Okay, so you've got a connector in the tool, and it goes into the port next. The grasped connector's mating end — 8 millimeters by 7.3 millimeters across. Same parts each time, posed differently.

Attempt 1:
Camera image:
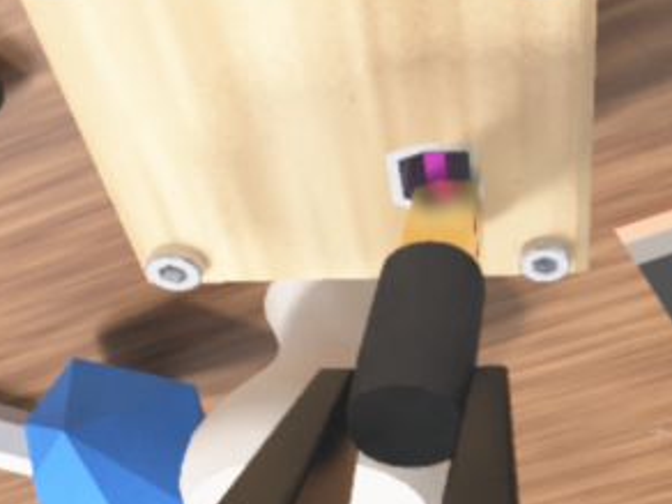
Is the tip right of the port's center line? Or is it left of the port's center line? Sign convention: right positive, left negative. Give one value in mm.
1.9
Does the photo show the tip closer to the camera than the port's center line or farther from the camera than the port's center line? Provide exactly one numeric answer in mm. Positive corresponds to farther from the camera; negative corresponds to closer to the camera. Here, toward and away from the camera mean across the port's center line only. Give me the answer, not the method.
3.6
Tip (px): (449, 206)
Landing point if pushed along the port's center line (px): (449, 203)

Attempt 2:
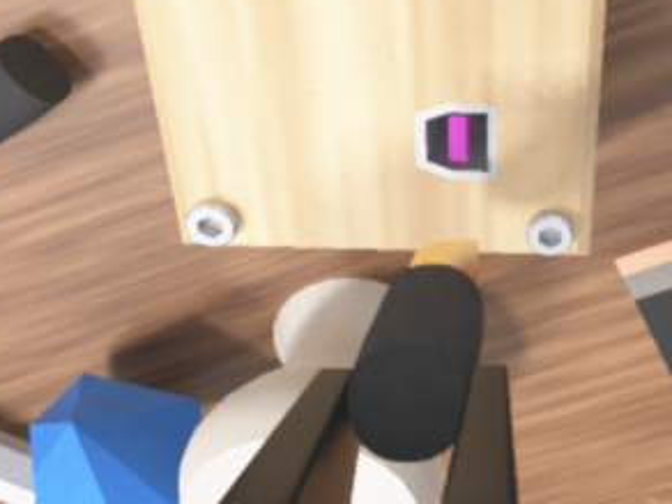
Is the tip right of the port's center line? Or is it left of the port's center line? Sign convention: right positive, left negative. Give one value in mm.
2.5
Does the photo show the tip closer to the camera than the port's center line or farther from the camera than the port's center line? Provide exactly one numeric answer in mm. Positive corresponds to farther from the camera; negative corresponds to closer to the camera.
10.7
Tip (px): (448, 271)
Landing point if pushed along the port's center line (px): (460, 214)

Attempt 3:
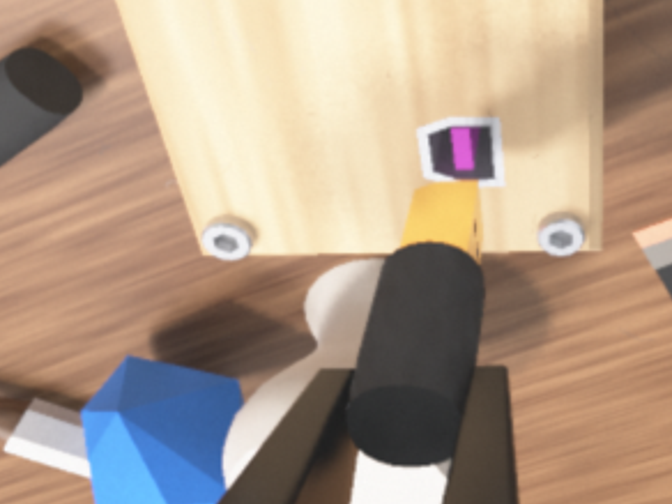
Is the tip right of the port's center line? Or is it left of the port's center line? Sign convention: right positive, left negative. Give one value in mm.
-0.2
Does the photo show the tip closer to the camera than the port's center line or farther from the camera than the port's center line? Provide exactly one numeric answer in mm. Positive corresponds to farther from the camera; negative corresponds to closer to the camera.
0.0
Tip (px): (449, 206)
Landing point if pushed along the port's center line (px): (460, 152)

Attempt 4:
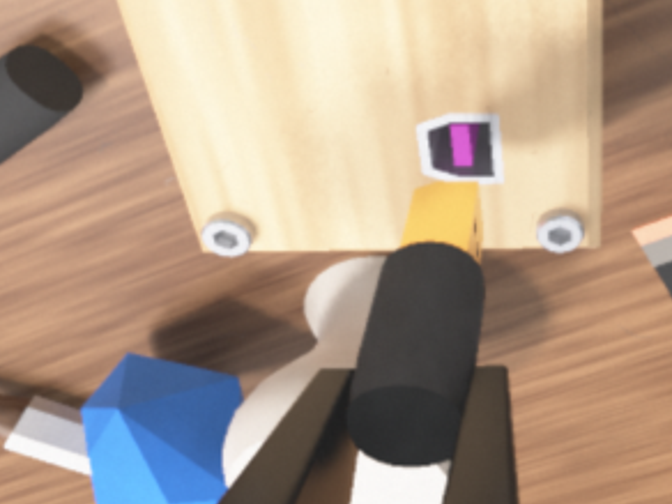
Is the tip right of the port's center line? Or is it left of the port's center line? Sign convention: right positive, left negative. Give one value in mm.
0.0
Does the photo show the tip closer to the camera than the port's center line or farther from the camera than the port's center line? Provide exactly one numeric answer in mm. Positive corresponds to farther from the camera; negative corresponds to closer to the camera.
0.0
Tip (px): (449, 206)
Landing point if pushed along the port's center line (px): (460, 149)

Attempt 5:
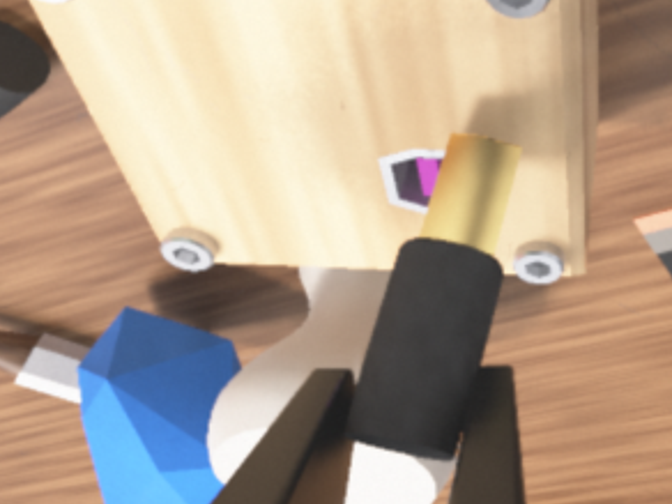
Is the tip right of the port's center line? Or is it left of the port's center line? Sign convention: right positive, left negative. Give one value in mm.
4.9
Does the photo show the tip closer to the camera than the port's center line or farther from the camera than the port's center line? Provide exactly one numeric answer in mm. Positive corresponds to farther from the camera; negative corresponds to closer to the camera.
-10.4
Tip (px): (483, 151)
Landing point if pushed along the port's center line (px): (487, 130)

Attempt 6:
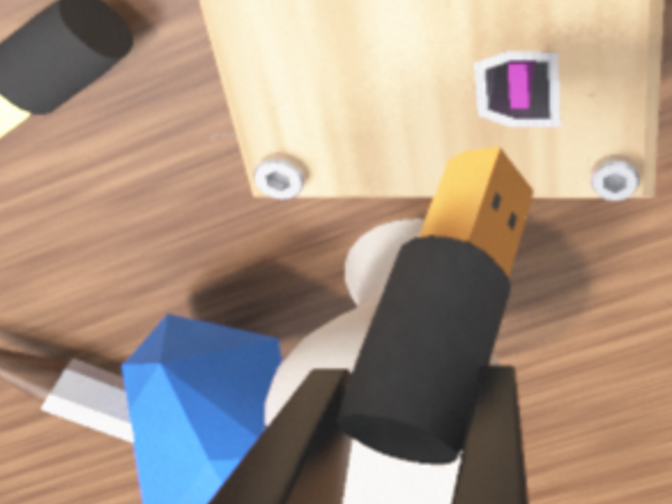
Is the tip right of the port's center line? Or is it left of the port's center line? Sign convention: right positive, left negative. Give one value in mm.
-1.6
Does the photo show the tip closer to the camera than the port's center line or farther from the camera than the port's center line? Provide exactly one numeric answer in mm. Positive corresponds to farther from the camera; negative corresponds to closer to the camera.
1.1
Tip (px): (489, 170)
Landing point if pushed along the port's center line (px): (503, 95)

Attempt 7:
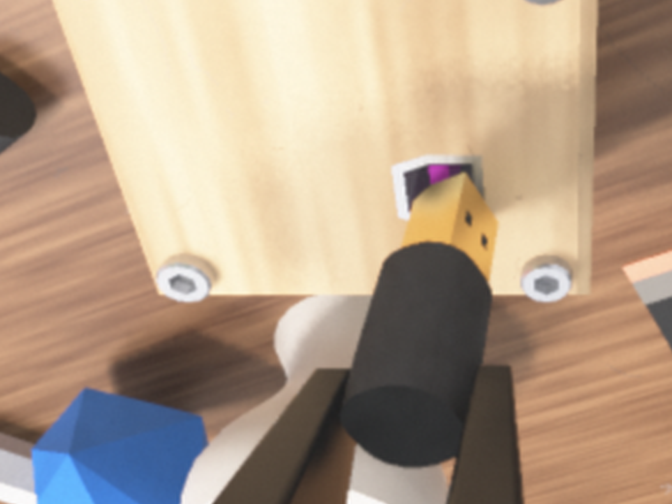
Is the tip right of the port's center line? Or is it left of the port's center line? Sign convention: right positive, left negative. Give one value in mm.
1.9
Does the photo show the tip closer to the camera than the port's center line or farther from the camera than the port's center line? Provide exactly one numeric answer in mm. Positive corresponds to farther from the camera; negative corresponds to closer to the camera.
0.8
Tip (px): (454, 206)
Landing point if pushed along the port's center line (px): (455, 200)

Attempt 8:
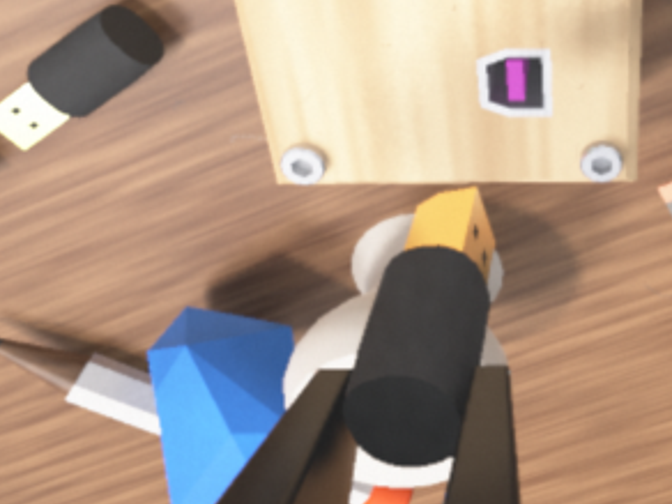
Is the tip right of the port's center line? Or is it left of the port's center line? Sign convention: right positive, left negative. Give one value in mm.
-4.5
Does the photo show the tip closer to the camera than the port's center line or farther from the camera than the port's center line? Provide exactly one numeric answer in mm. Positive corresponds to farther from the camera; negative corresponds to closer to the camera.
3.8
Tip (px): (455, 219)
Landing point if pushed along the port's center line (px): (479, 100)
